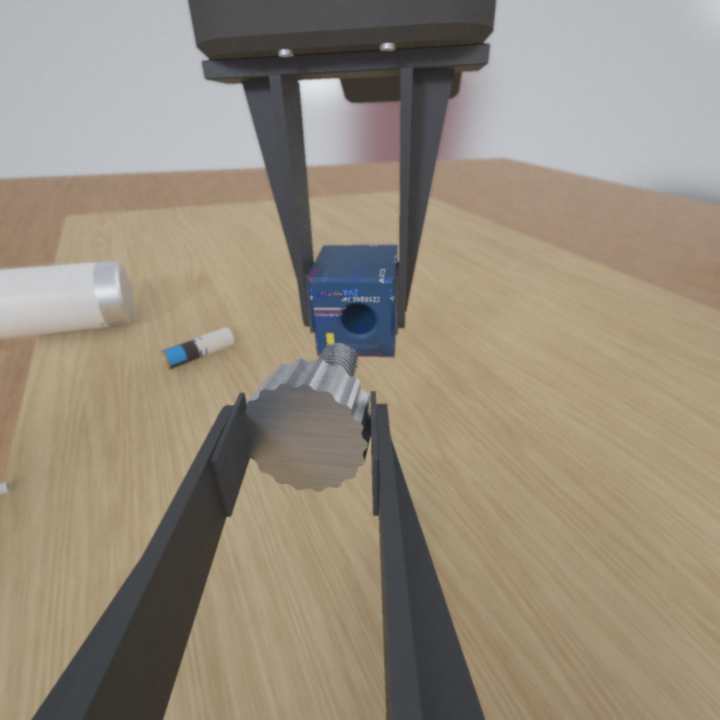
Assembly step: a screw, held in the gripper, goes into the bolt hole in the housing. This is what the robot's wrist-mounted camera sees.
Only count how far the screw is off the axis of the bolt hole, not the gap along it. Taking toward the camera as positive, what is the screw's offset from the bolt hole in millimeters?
-1.7 mm
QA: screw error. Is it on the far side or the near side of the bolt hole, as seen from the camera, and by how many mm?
Far side, 1.7 mm
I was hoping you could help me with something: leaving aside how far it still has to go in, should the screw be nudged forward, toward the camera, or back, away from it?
forward
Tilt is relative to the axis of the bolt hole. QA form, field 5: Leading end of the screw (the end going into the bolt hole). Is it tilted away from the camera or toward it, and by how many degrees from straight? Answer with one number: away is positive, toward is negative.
9°
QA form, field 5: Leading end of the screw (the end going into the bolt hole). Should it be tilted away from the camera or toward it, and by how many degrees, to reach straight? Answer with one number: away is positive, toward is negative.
-9°
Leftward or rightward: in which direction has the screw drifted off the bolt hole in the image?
Leftward
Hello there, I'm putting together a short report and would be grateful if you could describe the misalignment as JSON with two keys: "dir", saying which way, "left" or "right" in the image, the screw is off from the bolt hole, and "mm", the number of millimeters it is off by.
{"dir": "left", "mm": 3.8}
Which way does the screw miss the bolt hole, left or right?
left
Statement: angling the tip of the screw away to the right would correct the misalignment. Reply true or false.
false
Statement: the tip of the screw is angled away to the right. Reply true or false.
true
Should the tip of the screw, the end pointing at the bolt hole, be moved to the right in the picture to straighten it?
No
